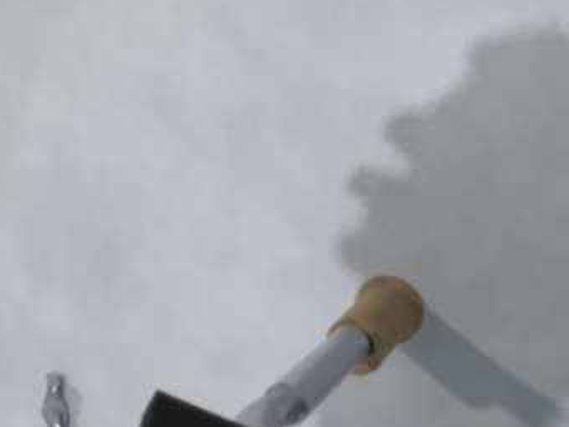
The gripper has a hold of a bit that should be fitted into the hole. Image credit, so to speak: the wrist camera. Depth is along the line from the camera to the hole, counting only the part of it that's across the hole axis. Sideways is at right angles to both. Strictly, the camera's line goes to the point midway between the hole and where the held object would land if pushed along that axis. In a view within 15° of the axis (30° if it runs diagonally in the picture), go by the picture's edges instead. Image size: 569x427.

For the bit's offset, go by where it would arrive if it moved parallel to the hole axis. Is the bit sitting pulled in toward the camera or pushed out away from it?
Pulled in toward the camera, 2.7 mm.

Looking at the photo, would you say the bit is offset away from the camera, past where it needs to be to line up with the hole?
No

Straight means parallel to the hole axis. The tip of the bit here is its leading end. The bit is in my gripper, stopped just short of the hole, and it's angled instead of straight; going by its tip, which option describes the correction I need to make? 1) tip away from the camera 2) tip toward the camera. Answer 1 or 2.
2

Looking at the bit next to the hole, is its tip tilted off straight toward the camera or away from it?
Its tip is tilted off away from the camera.

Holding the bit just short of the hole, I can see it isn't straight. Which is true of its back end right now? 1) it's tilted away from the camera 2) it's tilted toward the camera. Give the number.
2
